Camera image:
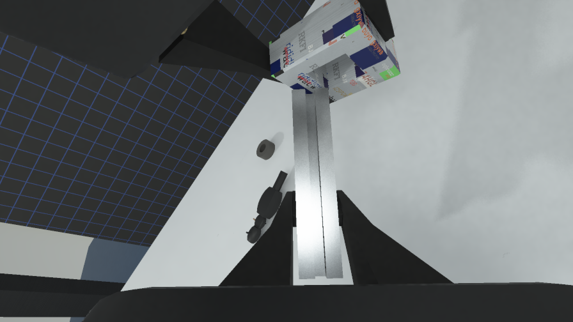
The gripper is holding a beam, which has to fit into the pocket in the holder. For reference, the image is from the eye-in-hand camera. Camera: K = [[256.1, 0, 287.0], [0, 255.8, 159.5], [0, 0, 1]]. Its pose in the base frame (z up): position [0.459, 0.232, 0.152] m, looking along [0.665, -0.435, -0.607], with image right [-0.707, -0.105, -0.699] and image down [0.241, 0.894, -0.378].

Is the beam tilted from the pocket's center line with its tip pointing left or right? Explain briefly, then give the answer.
Tip at (309, 97)
50 mm back along its center line: (314, 182)
If it were straight, that would be at (317, 181)
The difference has a component of 3.9 px left
At about 1.88 px/mm, that's 3.9 / 1.88 = 2.1 mm
Its back end leans asin(2.1 / 50) = 2° that way, so its tip points right
Answer: right

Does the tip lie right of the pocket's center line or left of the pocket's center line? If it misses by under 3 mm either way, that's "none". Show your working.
Tip at (309, 97), pocket at (336, 73)
Gap along the axis ≈ 0.7 mm
Pushed straight in, it lands at (309, 96)
Its miss has a component of 29.5 px left
Scale that way ≈ 1.86 px/mm
Offset = 29.5 / 1.86 = 15.9 mm
Answer: left

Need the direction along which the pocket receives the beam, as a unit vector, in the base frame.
[0.00, -0.97, 0.24]

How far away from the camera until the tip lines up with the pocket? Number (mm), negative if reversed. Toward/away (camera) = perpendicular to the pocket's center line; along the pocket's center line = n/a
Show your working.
Tip at (309, 97), pocket at (336, 73)
Gap along the axis ≈ 0.7 mm
Pushed straight in, it lands at (309, 96)
Its miss has a component of 17.9 px away from the camera
Scale that way ≈ 0.98 px/mm
Offset = 17.9 / 0.98 = 18.3 mm
Answer: -18.3

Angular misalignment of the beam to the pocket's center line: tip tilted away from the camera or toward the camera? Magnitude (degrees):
toward, 1 degree

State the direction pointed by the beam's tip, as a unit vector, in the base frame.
[-0.05, -0.97, 0.24]
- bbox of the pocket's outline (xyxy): [306, 53, 365, 90]
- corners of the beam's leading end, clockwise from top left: (291, 89), (328, 87), (324, 104), (292, 106)
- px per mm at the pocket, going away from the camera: 1.1
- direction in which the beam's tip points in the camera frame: [-0.03, -0.97, 0.25]
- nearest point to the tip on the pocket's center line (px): (336, 75)
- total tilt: 3 degrees
